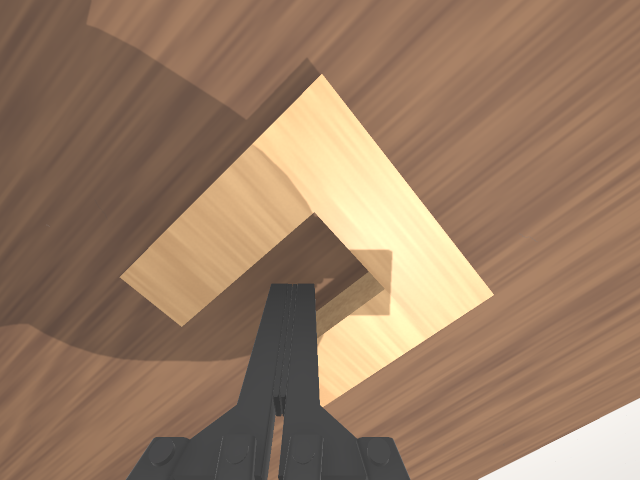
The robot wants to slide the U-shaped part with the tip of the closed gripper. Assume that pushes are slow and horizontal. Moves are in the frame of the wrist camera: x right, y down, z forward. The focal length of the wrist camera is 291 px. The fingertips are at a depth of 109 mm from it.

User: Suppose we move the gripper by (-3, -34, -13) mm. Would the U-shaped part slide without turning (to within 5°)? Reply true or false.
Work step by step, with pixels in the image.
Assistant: The push goes from (293, 293) to (281, 196).
In the image, it goes mostly up.
The center of mass is at (320, 265).
The push's line passes left of the center of mass.
Pushing up, left of the center of mass, turns it clockwise.
Answer: false

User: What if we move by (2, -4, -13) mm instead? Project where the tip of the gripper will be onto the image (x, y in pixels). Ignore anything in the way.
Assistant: (297, 289)
